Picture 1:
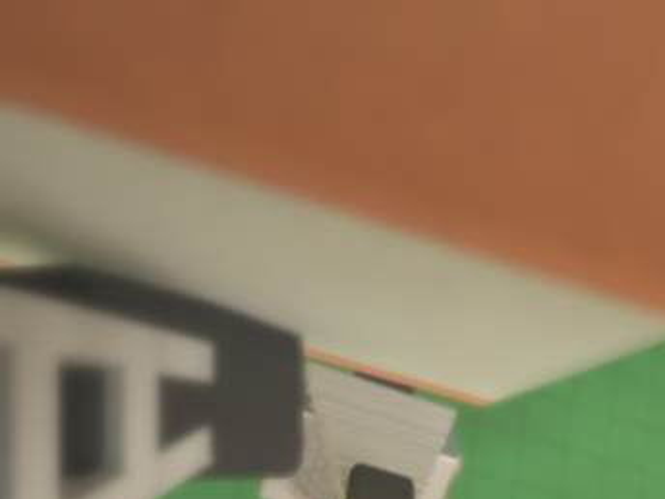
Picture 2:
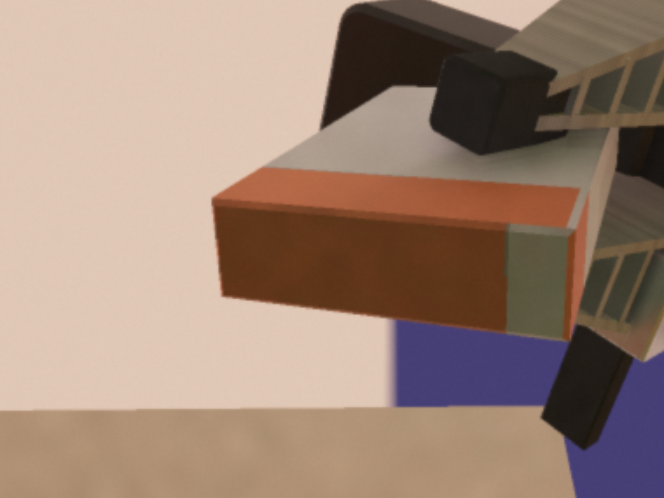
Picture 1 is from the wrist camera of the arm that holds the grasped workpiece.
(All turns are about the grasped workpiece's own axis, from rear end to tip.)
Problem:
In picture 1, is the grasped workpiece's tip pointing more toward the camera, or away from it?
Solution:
Away
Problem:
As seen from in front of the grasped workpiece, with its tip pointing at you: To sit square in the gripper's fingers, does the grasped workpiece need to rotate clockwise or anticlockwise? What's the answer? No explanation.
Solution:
Clockwise
